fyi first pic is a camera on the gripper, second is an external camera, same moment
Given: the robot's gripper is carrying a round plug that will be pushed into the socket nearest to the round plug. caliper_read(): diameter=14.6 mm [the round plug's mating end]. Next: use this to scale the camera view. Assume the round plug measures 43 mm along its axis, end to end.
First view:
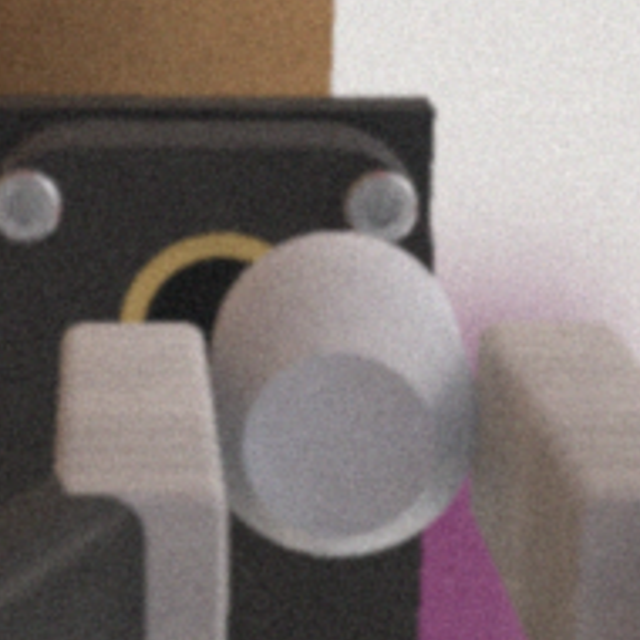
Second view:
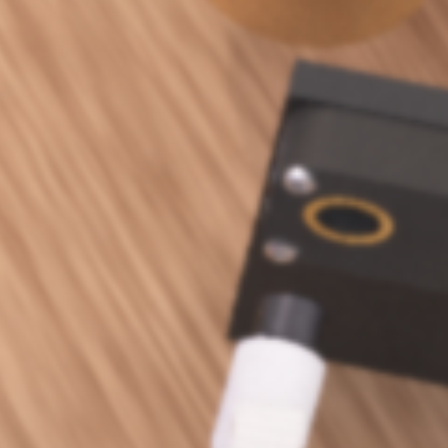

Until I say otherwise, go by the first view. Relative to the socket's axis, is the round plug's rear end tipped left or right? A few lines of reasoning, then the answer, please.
Tip at [334, 319]
30 mm back along its center line: [337, 399]
If it were straight, that would be at [359, 421]
The difference has a component of 22.7 px left
At about 14.19 px/mm, that's 22.7 / 14.19 = 1.6 mm
Its rear end leans asin(1.6 / 30) = 3° that way, so its tip points right
So: left
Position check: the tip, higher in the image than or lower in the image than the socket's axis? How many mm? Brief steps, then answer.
Tip at [334, 319], socket at [221, 333]
Gap along the axis ≈ 26.7 mm
Pushed straight in, it lands at [317, 252]
Its miss has a component of 81.9 px up in the image
Scale that way ≈ 10.17 px/mm
Offset = 81.9 / 10.17 = 8.1 mm
So: 8.1 mm higher
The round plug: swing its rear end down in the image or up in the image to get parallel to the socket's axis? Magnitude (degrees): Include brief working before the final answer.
Tip at [334, 319]
30 mm back along its center line: [337, 399]
If it were straight, that would be at [359, 421]
The difference has a component of 20.6 px up in the image
At about 13.6 px/mm, that's 20.6 / 13.6 = 1.5 mm
Its rear end leans asin(1.5 / 30) = 3° that way, so its tip points down in the image
So: 3° down
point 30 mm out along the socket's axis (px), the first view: [224, 421]
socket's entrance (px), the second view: [348, 220]
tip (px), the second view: [296, 300]
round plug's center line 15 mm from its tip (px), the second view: [279, 362]
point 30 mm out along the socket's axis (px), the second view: [324, 339]
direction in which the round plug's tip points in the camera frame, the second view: [0.29, -0.90, 0.33]
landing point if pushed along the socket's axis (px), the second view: [318, 194]
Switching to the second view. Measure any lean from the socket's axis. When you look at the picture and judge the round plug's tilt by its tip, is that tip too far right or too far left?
The tip is too far right.
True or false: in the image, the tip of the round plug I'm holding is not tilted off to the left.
True
